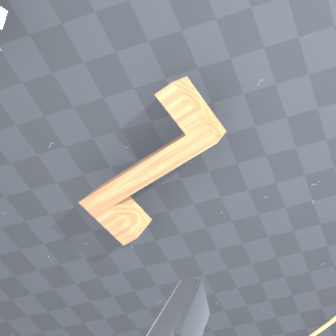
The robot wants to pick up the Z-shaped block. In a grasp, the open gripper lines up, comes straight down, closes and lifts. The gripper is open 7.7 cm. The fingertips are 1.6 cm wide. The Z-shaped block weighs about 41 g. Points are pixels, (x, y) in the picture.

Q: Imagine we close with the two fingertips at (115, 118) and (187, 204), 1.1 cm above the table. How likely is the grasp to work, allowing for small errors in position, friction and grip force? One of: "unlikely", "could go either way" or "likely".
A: likely
